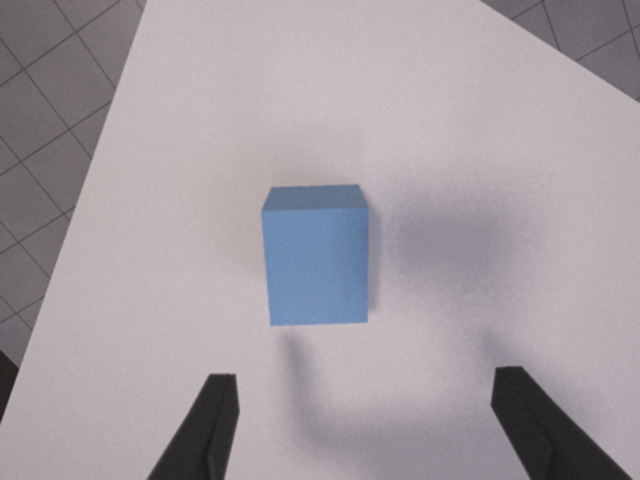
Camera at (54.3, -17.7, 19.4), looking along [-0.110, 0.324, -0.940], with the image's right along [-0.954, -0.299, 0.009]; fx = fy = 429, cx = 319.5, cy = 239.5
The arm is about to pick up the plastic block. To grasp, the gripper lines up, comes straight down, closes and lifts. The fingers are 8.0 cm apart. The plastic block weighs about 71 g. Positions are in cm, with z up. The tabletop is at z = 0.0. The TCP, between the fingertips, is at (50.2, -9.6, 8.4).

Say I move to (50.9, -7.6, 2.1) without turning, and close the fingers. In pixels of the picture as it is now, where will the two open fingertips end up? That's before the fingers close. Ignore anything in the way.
(235, 331) and (407, 326)

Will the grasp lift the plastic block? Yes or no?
No

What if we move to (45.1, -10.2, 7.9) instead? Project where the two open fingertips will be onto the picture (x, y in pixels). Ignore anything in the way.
(393, 404) and (632, 398)

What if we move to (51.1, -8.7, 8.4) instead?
(204, 407) and (454, 401)

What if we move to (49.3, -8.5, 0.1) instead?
(278, 303) and (437, 299)
